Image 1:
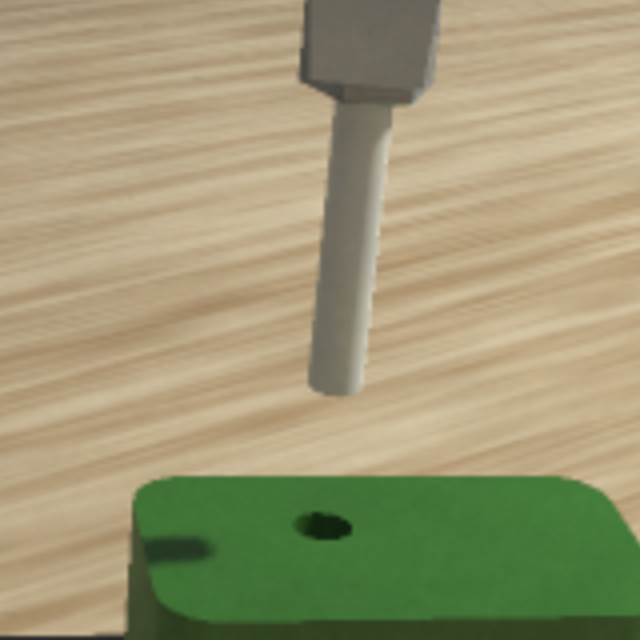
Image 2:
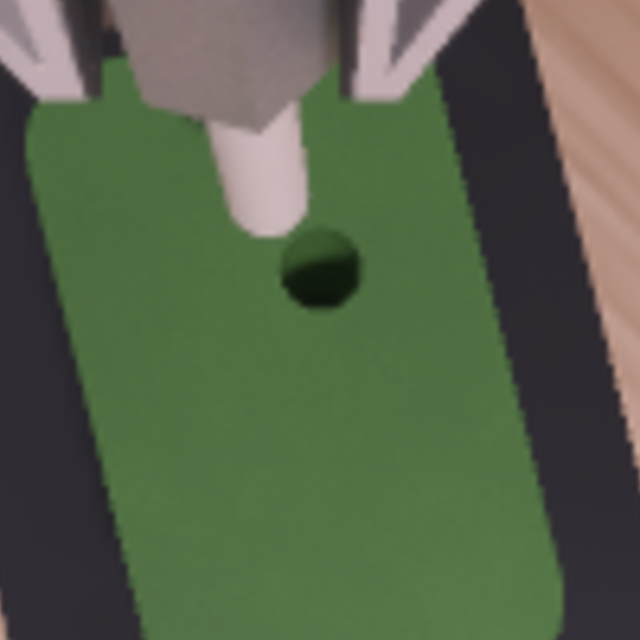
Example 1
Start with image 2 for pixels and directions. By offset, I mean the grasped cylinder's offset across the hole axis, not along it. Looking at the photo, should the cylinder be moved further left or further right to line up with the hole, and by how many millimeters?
Further right, 5.4 mm
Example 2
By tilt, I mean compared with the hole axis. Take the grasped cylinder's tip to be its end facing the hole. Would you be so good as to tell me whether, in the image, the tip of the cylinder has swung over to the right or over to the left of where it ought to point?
It has swung 3° over to the right.
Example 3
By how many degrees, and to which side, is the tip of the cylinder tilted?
3° to the right
